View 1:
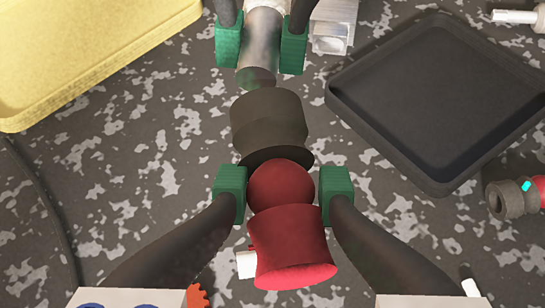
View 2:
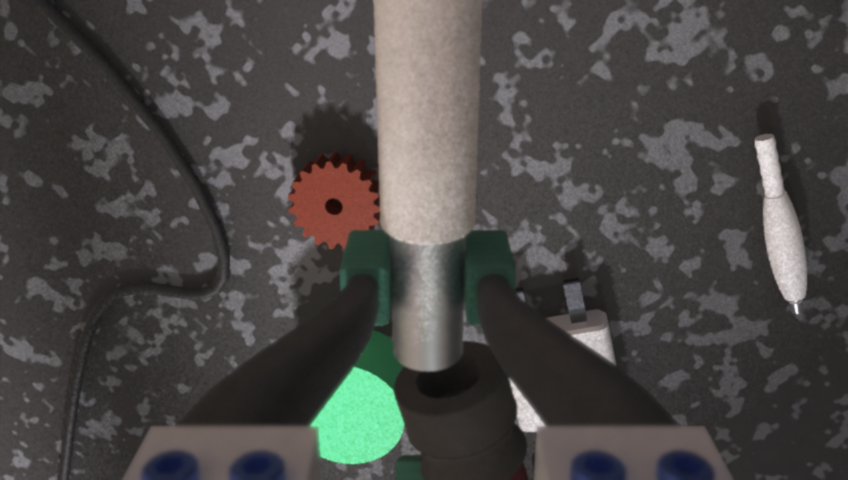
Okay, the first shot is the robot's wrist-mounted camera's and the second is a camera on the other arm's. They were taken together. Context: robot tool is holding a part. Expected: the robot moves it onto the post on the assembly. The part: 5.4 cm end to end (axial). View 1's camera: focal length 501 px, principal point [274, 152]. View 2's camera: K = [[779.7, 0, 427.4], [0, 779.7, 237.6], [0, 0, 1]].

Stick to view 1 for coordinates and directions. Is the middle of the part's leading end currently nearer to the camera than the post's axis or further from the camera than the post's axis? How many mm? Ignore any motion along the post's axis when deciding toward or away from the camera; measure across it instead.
further, 3 mm
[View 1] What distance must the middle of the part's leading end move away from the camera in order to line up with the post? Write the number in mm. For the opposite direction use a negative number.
-3
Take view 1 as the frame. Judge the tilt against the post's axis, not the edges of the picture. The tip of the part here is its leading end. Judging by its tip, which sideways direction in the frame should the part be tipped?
Right
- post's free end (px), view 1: [255, 80]
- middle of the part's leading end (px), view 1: [265, 109]
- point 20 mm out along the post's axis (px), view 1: [247, 133]
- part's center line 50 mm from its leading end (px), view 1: [293, 264]
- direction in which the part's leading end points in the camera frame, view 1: [-0.16, -0.85, 0.50]
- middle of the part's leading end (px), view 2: [448, 375]
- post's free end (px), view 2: [427, 349]
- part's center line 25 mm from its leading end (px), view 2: [477, 468]
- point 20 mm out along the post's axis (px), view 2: [427, 432]
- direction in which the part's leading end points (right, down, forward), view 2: [-0.25, -0.86, -0.45]
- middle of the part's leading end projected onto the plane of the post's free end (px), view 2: [449, 340]
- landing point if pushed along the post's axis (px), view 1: [268, 87]
